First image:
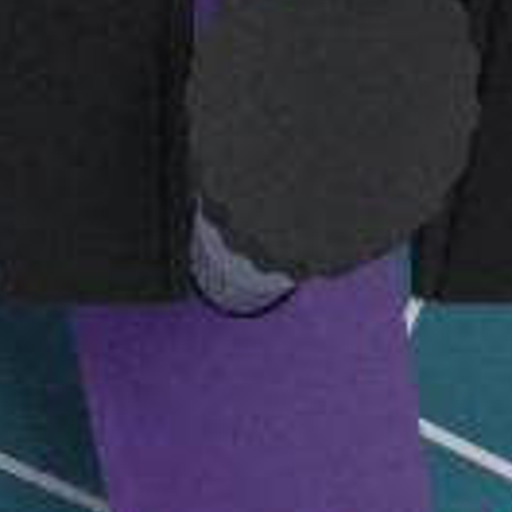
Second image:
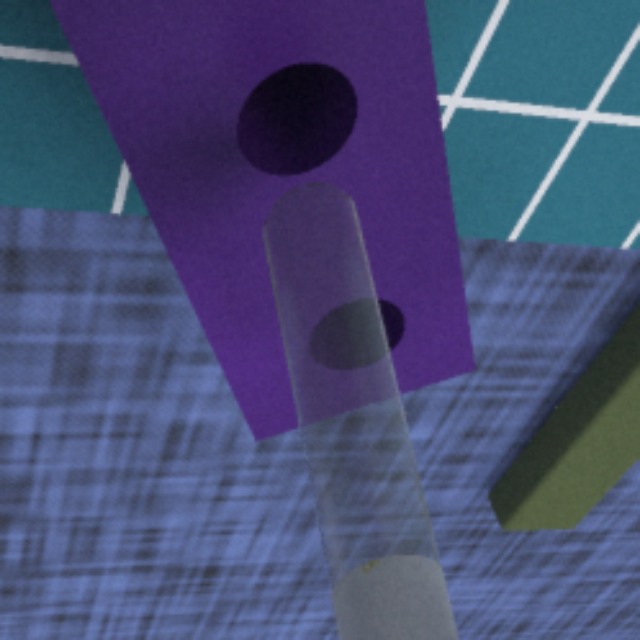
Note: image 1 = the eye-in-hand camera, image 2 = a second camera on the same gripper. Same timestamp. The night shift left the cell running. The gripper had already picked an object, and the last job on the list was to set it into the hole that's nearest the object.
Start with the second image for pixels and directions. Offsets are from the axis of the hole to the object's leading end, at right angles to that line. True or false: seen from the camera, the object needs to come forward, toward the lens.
True
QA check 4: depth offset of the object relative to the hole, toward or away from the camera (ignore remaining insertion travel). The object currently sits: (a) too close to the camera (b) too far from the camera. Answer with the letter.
b
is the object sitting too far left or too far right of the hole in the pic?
too far left
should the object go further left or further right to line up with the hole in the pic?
further right
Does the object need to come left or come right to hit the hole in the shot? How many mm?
Right, 0.9 mm
